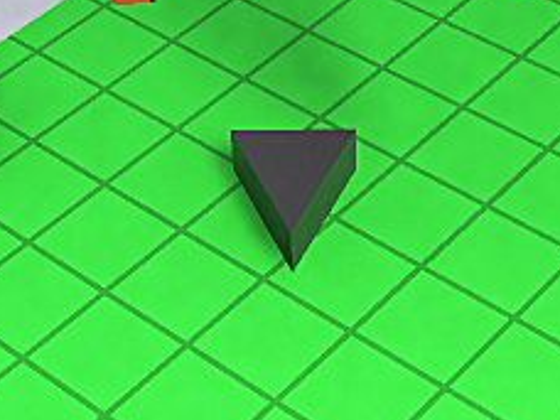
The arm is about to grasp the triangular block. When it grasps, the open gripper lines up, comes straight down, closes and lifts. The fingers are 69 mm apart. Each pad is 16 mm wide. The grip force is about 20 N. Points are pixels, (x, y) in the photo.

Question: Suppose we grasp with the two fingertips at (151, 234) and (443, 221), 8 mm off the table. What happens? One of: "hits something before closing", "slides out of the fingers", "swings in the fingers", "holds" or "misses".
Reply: holds
